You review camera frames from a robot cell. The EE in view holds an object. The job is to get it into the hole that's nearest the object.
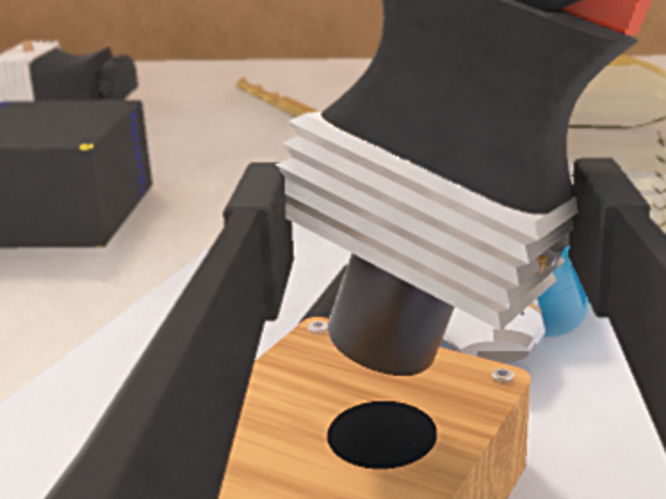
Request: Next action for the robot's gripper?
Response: Swing the object's upper end 19 degrees to the left, pivoting on its tip. Move the object 2.2 mm toward the viewer. Then push it straight in.
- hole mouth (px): (382, 433)
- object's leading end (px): (379, 344)
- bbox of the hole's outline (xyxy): [327, 400, 437, 469]
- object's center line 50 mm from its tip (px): (470, 94)
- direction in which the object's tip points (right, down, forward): [-0.31, 0.89, 0.32]
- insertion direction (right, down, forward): [0.01, 0.93, 0.38]
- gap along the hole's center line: 18.2 mm
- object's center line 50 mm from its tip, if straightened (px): (373, 82)
